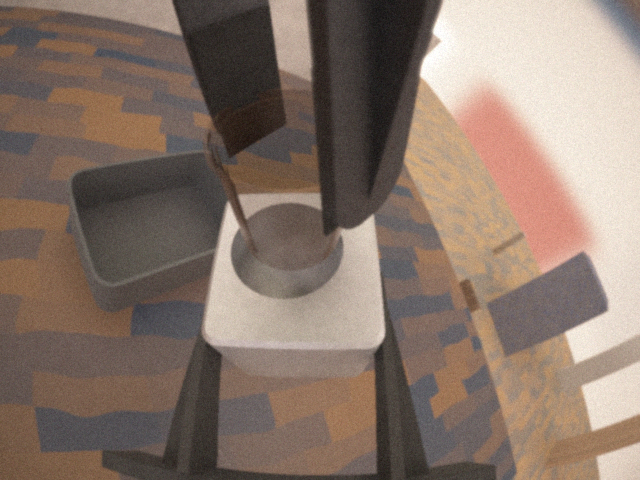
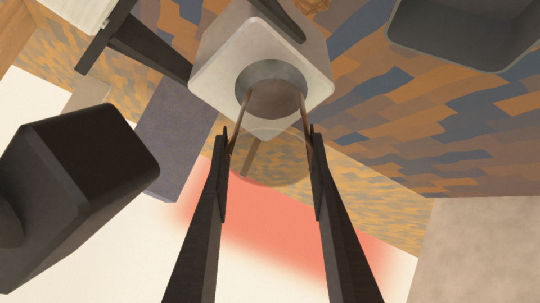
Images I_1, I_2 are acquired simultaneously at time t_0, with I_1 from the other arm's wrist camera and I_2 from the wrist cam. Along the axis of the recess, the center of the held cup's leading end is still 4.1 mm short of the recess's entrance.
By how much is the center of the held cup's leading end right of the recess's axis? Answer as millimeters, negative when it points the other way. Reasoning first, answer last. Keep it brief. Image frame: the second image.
Leading end at (274, 103), recess at (271, 91)
Gap along the axis ≈ 4.1 mm
Pushed straight in, it lands at (274, 98)
Its miss has a component of 3.4 px right
Scale that way ≈ 1.96 px/mm
Offset = 3.4 / 1.96 = 1.7 mm
Answer: +1.7
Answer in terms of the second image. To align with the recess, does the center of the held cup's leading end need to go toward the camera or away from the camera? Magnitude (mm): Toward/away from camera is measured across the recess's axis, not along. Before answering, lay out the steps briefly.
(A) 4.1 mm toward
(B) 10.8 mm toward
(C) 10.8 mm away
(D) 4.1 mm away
The second image: leading end at (274, 103), recess at (271, 91)
The first image: leading end at (291, 228), recess at (286, 246)
Let g be the gap along the axis, d the offset away from the second image's camera, and s the offset to the right in the second image
s ≈ 1.7 mm
In the second image it looks 5.8 mm out along the axis: 0.58 g + 0.81 d - 0.01 s = 5.8
In the first image it looks 2.7 mm across the axis (right is positive): 0.86 d - 0.51 s = 2.7
Solving: g = 4.2 mm, d = 4.1 mm
Answer: A
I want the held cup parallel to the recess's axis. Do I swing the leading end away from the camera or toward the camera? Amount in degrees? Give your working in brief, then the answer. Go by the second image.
If it were straight, the held cup would be seen about 37° from end-on
It's seen about 40° from end-on
Its rear end leans 40 - 37 = 3° away from the camera, so its leading end points toward the camera
Answer: away, 3 degrees
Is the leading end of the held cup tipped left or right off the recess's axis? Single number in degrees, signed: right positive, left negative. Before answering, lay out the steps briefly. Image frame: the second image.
Leading end at (274, 103)
30 mm back along its center line: (270, 146)
If it were straight, that would be at (274, 143)
The difference has a component of 3.2 px left
At about 2.23 px/mm, that's 3.2 / 2.23 = 1.4 mm
Its rear end leans asin(1.4 / 30) = 3° that way, so its leading end points right
Answer: +3
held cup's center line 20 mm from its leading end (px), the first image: (290, 184)
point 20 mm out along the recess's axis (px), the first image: (279, 206)
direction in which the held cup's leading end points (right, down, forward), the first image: [-0.07, 0.54, 0.84]
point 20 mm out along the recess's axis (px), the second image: (270, 116)
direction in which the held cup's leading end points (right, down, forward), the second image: [0.06, -0.74, 0.67]
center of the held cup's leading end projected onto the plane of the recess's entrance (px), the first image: (292, 235)
